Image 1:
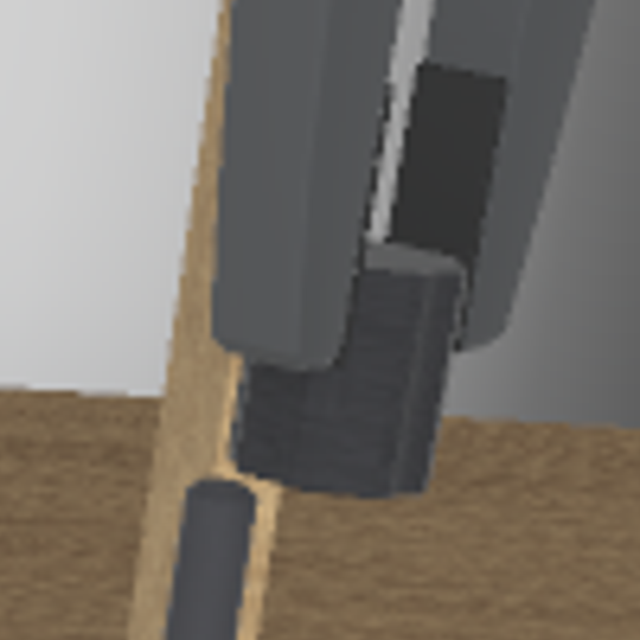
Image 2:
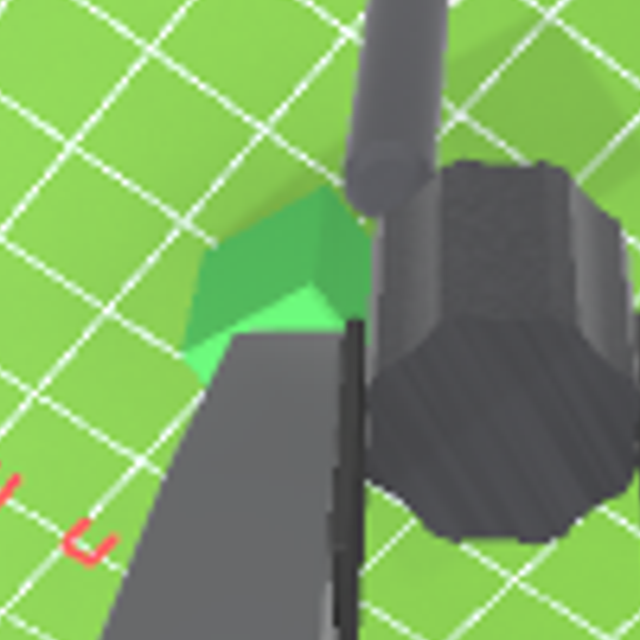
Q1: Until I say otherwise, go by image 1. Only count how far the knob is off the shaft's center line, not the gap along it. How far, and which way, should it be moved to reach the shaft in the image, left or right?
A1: 7.2 mm left
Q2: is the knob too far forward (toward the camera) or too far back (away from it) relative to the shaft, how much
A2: too far back, 2.8 mm
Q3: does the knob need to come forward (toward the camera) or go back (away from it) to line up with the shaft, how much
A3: forward, 2.8 mm
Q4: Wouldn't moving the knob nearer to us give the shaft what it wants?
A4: Yes
